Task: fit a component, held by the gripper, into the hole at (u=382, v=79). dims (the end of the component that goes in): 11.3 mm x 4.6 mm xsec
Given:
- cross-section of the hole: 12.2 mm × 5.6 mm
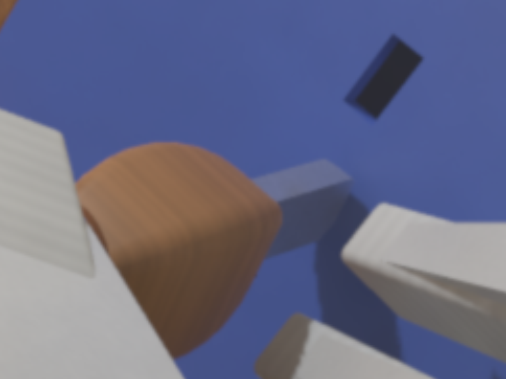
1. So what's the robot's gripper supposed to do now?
Tilt the component's tail end 8 deg toward the top of the picture and 8 deg to the near side, pivoting on its tip. Turn it 5 deg clockwise, as seen from its tail end. Move the component 16 mm toward the top of the picture and 8 mm to the near side. Then guide it straight in.
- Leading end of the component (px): [335, 195]
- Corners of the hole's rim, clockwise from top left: [393, 33], [424, 58], [372, 126], [342, 100]
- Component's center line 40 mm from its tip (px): [139, 257]
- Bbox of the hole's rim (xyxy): [342, 33, 424, 126]
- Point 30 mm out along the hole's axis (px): [267, 76]
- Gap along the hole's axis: 1 mm
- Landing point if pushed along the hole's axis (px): [338, 195]
